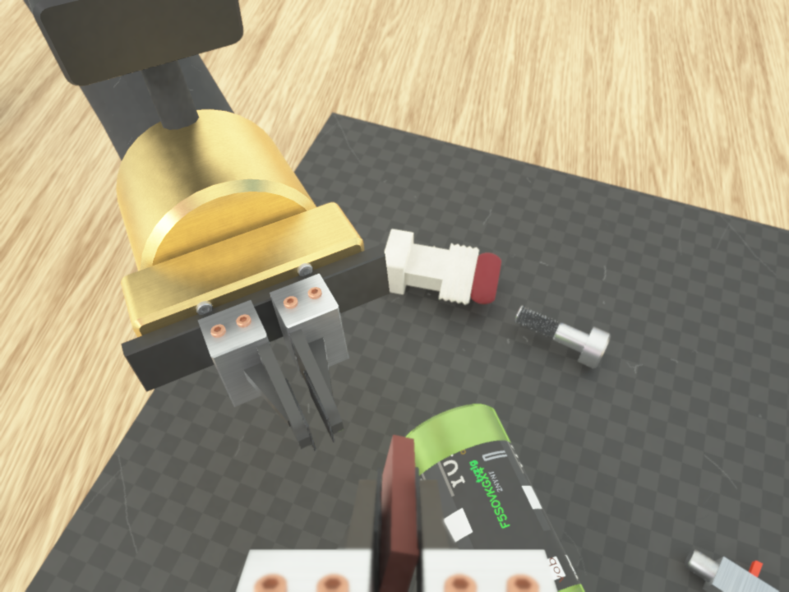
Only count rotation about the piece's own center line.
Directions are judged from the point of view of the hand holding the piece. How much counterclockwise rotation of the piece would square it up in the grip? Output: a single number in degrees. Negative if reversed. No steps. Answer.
13
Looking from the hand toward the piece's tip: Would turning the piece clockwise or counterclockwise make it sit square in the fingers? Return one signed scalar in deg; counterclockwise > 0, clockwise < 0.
13
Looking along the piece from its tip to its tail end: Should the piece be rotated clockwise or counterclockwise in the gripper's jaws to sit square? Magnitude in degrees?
13° clockwise
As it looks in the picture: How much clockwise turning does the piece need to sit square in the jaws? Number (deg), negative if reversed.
-13
